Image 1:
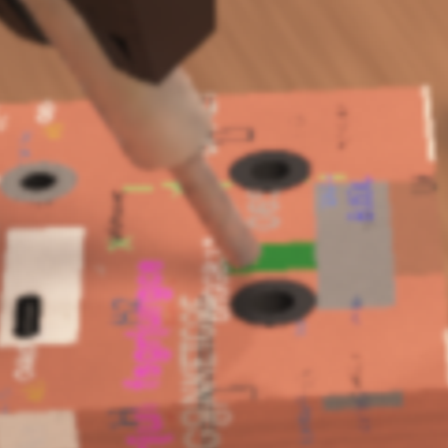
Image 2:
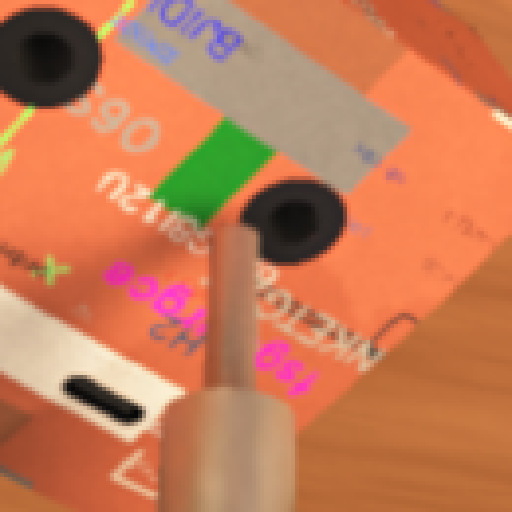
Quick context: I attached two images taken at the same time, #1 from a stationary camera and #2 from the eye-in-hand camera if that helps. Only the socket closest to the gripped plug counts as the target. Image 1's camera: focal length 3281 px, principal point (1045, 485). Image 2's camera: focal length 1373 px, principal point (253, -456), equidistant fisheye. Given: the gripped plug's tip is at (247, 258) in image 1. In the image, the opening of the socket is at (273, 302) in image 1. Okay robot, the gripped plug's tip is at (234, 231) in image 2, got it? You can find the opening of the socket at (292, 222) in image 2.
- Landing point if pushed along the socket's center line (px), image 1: (249, 278)
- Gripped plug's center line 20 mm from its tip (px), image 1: (161, 124)
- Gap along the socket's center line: 2.6 mm

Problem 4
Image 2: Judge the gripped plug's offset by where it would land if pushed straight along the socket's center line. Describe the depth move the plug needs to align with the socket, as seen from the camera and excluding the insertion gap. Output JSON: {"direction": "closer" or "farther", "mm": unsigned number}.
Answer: {"direction": "farther", "mm": 2.6}

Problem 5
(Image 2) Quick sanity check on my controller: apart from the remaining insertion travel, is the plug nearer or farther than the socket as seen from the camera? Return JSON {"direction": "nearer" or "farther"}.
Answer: {"direction": "nearer"}

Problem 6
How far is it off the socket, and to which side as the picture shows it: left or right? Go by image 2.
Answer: 4.9 mm to the left
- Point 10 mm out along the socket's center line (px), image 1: (265, 224)

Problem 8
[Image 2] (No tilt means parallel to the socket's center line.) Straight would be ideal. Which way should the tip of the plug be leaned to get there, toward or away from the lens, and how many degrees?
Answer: Away from the lens, 17°

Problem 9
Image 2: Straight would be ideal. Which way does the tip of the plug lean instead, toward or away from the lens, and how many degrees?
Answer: Toward the lens, 17°
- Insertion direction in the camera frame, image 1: [-0.07, 0.79, 0.61]
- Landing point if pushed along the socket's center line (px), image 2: (230, 215)

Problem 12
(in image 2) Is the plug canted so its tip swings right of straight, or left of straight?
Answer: Right
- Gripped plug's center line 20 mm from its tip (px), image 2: (227, 440)
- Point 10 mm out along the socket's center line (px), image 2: (315, 289)

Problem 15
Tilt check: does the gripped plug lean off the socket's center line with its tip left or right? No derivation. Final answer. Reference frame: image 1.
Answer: Right

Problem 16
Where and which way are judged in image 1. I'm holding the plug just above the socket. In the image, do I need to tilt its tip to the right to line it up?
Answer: No
